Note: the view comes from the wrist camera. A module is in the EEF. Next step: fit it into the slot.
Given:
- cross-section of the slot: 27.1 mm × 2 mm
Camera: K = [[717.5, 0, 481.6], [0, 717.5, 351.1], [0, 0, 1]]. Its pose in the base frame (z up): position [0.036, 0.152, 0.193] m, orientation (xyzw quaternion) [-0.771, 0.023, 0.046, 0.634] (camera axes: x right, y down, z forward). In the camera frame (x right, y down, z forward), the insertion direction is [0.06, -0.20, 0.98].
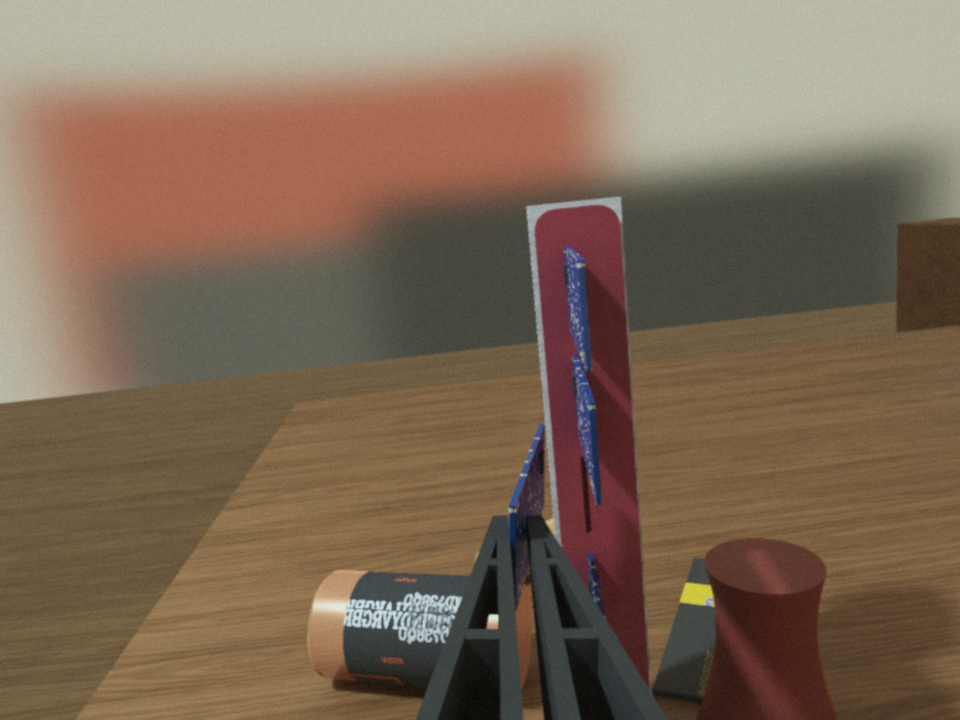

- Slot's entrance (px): (586, 495)
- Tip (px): (542, 464)
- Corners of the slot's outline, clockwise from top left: (580, 457), (586, 456), (591, 533), (586, 533)
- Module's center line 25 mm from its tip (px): (532, 495)
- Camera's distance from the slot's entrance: 24.5 cm
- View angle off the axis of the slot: 23°
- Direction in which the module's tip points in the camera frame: [0.19, -0.20, 0.96]
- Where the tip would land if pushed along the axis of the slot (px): (541, 452)
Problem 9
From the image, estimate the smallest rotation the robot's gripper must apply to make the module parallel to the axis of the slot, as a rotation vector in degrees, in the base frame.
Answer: [0, 0, 8]
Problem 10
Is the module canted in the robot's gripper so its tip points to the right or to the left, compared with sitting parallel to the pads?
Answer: Right
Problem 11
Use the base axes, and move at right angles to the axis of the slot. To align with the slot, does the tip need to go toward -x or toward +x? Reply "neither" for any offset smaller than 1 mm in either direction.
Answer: +x
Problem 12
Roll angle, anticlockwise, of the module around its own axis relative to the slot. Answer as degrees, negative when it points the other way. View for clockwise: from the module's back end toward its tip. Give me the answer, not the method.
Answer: -5
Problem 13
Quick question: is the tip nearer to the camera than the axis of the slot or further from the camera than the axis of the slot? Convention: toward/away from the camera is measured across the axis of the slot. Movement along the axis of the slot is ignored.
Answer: Nearer
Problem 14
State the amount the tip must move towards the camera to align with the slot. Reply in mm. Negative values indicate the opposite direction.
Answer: -17.0
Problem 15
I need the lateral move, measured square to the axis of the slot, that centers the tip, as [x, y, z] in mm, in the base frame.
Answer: [13.4, -0.5, -16.2]
